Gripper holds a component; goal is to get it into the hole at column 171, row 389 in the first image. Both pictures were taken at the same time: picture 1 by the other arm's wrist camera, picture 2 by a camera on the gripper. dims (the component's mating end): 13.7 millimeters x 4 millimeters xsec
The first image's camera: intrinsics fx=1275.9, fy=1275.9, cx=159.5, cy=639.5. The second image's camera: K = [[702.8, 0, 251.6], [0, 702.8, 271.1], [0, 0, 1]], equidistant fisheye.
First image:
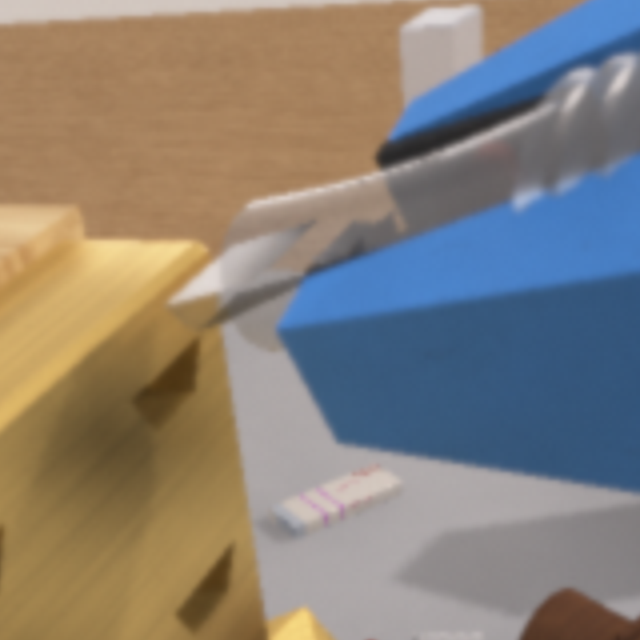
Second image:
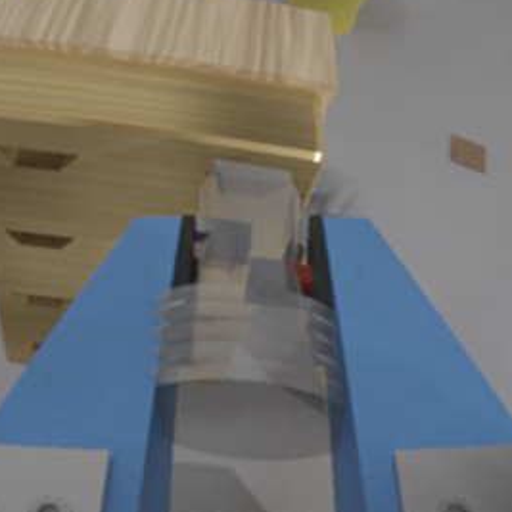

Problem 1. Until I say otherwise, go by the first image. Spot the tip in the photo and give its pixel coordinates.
[204, 294]
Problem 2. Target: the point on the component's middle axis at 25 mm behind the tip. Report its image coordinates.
[425, 231]
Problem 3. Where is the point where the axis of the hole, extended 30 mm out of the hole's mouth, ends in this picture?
[440, 409]
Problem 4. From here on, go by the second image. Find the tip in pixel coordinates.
[250, 174]
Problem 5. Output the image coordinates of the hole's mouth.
[242, 186]
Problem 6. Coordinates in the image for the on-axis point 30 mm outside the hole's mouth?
[241, 322]
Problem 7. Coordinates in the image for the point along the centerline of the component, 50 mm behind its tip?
[247, 392]
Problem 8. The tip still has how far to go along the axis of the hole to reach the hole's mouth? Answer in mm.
7 mm
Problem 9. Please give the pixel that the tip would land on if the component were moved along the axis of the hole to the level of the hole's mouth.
[250, 147]
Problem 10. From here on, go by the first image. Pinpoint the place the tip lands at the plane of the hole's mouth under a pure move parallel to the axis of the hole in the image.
[148, 292]
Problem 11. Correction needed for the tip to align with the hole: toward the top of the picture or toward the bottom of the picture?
Down
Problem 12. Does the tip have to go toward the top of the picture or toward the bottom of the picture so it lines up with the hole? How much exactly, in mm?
Down, 10 mm
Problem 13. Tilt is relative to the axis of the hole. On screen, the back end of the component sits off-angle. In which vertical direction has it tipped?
Up
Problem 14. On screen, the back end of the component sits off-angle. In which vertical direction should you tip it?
Down
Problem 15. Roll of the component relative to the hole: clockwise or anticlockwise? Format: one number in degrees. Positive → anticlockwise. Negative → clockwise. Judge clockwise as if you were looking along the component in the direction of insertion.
2
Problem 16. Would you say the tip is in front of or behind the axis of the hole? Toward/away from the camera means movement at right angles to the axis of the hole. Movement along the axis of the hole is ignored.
In front
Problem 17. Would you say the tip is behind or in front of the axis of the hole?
In front
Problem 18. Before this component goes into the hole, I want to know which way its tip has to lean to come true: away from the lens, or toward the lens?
Toward the lens
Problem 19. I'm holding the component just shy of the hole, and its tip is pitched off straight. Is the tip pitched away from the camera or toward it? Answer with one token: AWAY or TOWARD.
AWAY
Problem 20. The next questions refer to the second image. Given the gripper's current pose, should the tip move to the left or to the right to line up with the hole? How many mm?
Left, 1 mm
